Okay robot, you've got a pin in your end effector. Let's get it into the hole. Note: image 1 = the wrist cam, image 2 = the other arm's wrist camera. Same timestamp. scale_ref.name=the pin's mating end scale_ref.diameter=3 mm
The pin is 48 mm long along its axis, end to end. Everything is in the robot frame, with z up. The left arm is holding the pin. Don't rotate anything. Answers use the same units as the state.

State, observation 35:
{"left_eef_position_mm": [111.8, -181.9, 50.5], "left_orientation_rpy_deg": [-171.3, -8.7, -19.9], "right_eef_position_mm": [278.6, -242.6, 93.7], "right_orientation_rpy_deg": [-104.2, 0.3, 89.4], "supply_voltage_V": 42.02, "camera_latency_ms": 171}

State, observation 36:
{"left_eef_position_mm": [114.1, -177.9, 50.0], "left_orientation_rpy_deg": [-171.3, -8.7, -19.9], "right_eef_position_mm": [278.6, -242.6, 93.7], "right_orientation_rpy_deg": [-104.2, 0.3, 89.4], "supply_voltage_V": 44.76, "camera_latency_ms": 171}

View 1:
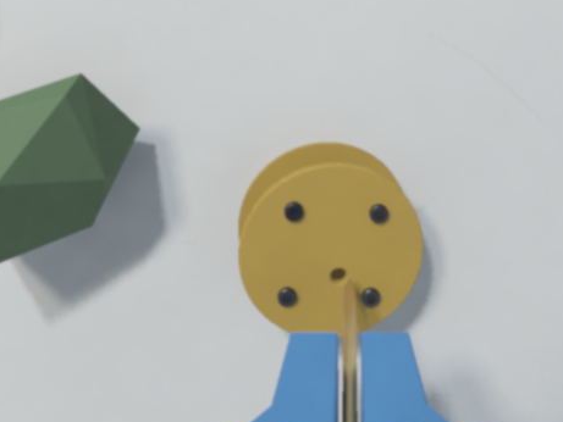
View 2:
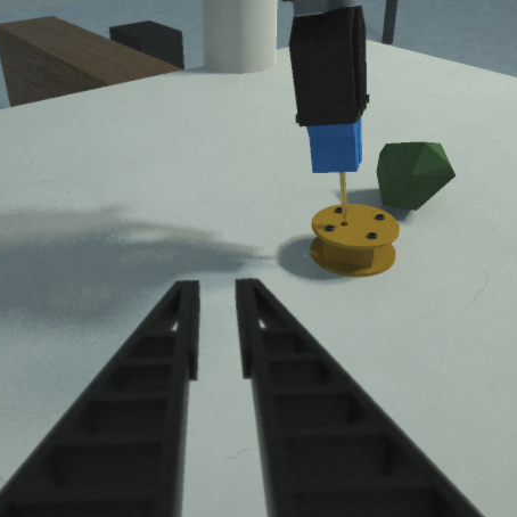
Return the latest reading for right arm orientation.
[-104.2, 0.3, 89.4]

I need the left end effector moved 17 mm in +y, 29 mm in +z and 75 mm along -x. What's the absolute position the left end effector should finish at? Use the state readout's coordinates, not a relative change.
[39.1, -160.9, 79.0]

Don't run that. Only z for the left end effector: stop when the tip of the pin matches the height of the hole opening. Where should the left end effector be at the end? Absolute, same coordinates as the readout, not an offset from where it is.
[114.1, -177.9, 46.8]
